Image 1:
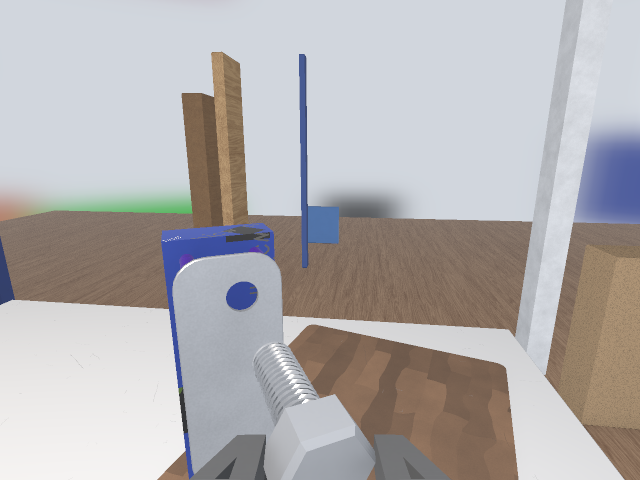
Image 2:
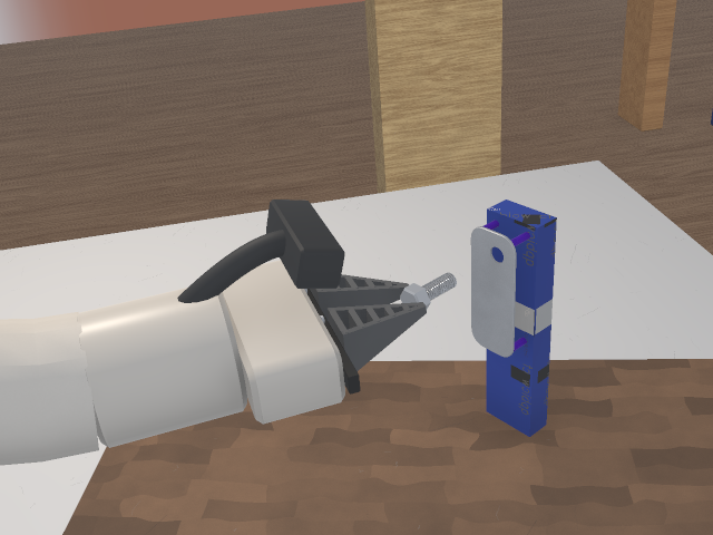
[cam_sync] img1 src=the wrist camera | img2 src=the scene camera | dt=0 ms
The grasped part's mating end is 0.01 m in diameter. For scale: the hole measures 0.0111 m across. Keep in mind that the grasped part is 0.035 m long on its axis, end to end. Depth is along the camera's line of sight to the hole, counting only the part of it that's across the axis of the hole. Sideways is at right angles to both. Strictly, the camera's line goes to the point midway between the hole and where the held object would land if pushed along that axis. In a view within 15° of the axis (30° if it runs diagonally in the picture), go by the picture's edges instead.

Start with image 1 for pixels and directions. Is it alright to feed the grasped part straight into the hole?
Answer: Yes. It's lined up and straight, so push it straight in.
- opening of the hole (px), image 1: (242, 296)
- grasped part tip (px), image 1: (271, 359)
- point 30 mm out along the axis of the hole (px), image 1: (262, 338)
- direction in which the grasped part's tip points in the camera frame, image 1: [-0.38, -0.23, 0.90]
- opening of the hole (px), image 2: (496, 255)
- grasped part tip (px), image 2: (451, 279)
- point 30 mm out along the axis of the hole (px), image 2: (463, 273)
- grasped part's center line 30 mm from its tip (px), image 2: (415, 299)
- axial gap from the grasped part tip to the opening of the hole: 40.7 mm
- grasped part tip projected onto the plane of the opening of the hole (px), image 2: (496, 254)
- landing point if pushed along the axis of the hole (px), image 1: (241, 296)
